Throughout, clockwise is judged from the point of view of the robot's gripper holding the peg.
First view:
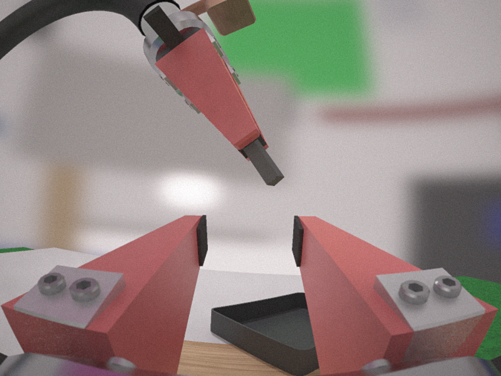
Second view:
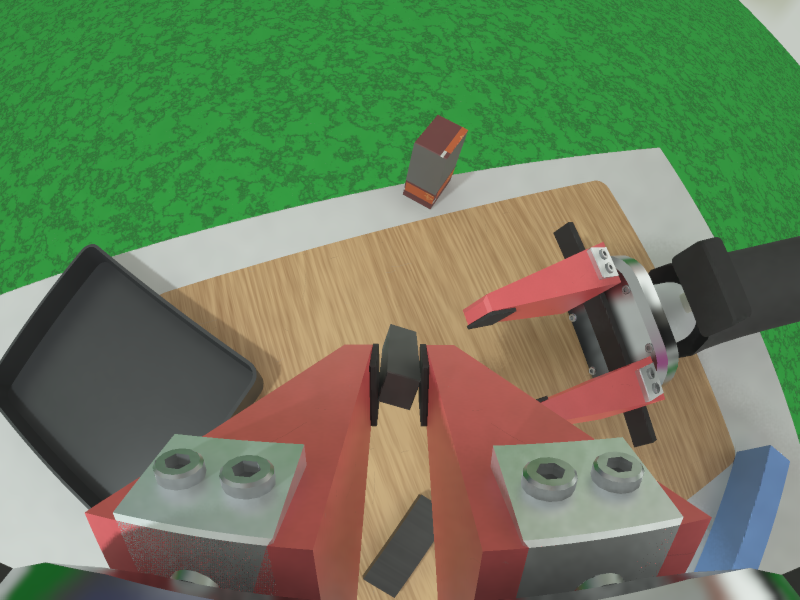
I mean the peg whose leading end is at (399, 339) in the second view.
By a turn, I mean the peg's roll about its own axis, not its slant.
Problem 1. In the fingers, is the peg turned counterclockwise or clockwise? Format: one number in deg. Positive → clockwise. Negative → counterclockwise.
+18
